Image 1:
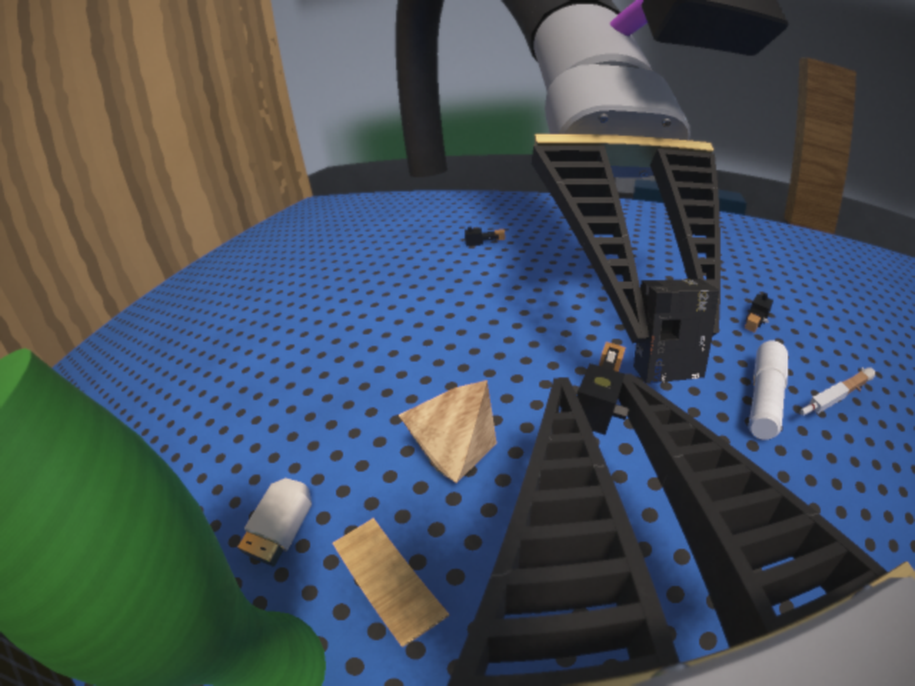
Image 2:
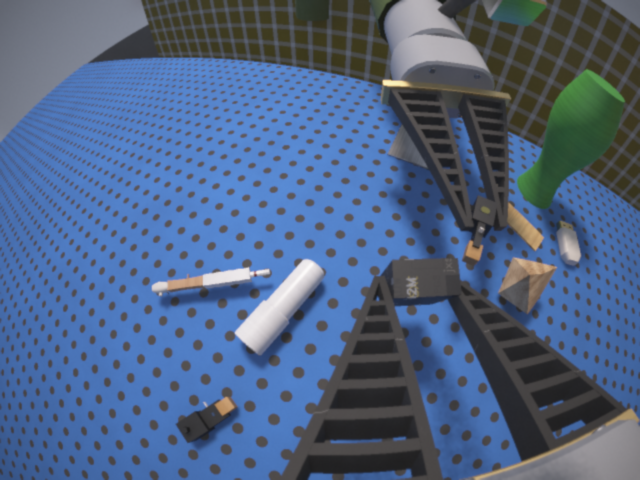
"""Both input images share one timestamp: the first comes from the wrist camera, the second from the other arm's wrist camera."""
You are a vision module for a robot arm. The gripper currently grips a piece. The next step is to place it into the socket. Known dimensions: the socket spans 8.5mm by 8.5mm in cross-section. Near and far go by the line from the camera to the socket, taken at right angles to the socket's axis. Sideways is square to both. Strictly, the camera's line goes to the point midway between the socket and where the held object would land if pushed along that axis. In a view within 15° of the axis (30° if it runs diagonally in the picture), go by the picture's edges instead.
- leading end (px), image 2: (470, 261)
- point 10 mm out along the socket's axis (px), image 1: (681, 340)
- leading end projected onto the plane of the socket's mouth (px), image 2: (470, 267)
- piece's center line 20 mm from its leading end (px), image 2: (478, 230)
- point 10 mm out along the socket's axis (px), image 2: (427, 246)

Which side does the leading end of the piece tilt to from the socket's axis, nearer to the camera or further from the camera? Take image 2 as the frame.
nearer

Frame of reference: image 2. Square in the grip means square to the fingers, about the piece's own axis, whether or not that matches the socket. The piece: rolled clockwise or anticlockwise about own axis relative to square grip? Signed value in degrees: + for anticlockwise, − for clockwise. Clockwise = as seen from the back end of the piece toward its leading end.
-5

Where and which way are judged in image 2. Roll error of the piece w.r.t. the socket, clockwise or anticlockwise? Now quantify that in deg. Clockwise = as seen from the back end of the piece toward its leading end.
8 degrees clockwise
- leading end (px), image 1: (613, 352)

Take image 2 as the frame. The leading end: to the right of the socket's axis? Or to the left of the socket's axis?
right

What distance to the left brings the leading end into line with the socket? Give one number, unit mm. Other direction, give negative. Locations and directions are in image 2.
21.0

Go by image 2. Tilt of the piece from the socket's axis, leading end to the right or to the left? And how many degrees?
22 degrees left

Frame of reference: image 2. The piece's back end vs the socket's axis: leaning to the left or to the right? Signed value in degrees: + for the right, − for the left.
22
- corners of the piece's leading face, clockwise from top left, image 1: (606, 341), (625, 346), (621, 363), (602, 357)
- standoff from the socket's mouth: 3.6 mm

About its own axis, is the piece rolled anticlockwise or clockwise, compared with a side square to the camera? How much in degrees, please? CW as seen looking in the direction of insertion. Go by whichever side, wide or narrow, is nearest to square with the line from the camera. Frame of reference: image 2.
Can't tell exactly from this view: somewhere between 7 degrees clockwise and 26 degrees anticlockwise. I'd look again from closer, or from another side.
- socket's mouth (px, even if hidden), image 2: (429, 266)
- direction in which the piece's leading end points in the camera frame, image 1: [0.48, -0.49, 0.73]
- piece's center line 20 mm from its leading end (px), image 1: (603, 381)

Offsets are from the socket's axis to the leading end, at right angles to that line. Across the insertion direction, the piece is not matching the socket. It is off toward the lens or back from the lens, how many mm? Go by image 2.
Back from the lens, 16.0 mm.
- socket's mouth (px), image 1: (670, 330)
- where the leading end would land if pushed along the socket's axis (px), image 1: (610, 348)

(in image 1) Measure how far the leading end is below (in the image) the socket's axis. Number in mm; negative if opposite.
22.9
